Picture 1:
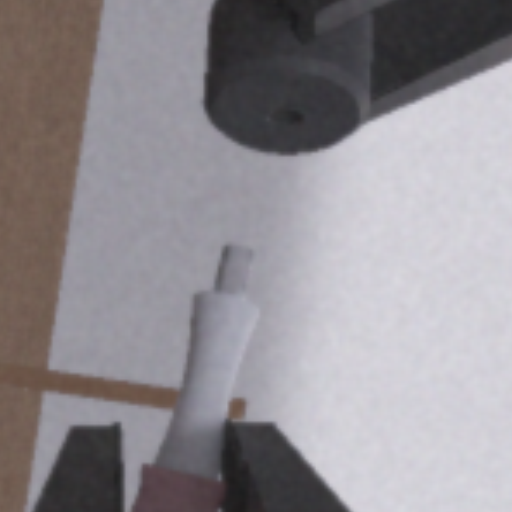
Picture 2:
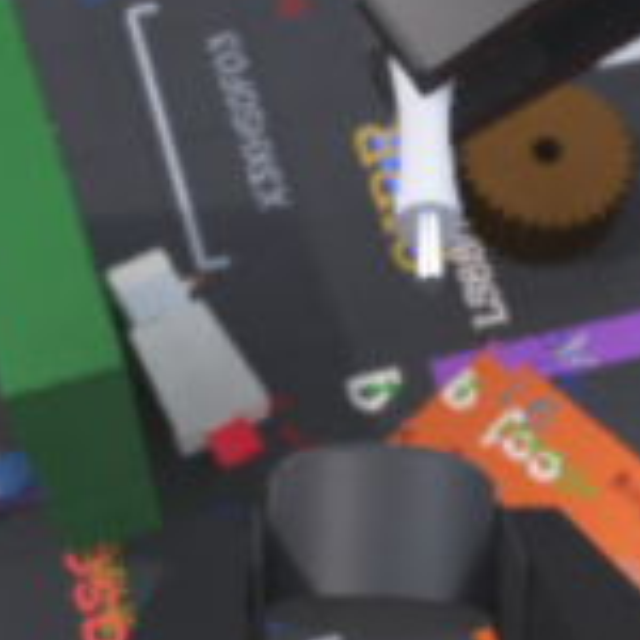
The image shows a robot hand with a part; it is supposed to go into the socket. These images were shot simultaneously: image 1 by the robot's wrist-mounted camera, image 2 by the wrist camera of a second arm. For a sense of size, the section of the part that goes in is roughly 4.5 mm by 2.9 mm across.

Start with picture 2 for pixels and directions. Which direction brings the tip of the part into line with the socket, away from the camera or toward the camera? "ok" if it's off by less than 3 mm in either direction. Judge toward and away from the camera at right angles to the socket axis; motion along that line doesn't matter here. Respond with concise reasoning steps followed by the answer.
Picture 2: tip at [429, 284], socket at [378, 472]
Picture 1: tip at [239, 250], socket at [285, 117]
Let g be the gap along the axis, d the offset away from picture 2's camera, and s the offset to the right in picture 2
s ≈ 4.9 mm
In picture 2 it looks 21.9 mm out along the axis: 0.96 g - 0.28 d = 21.9
In picture 1 it looks -5.5 mm across the axis (right is positive): -1.0 d + 0.05 s = -5.5
Solving: g = 24.5 mm, d = 5.7 mm
=> toward
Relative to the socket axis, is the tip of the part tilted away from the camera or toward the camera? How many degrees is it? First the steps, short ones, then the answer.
Tip at [429, 284]
20 mm back along its center line: [425, 142]
If it were straight, that would be at [434, 126]
The difference has a component of 13.8 px away from the camera
At about 4.2 px/mm, that's 13.8 / 4.2 = 3.3 mm
Its tail end leans asin(3.3 / 20) = 9° that way, so its tip points toward the camera
=> toward, 9°
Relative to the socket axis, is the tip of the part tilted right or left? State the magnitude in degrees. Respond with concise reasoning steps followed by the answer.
Tip at [429, 284]
20 mm back along its center line: [425, 142]
If it were straight, that would be at [434, 126]
The difference has a component of 8.9 px left
At about 8.38 px/mm, that's 8.9 / 8.38 = 1.1 mm
Its tail end leans asin(1.1 / 20) = 3° that way, so its tip points right
=> right, 3°
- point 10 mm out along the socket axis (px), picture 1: [282, 177]
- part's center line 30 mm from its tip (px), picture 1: [189, 458]
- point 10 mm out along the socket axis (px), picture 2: [381, 384]
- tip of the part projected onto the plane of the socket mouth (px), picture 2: [422, 488]
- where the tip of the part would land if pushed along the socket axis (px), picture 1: [247, 95]
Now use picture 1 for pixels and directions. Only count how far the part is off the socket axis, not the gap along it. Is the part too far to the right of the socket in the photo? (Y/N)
N
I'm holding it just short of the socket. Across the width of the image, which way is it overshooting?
To the left.
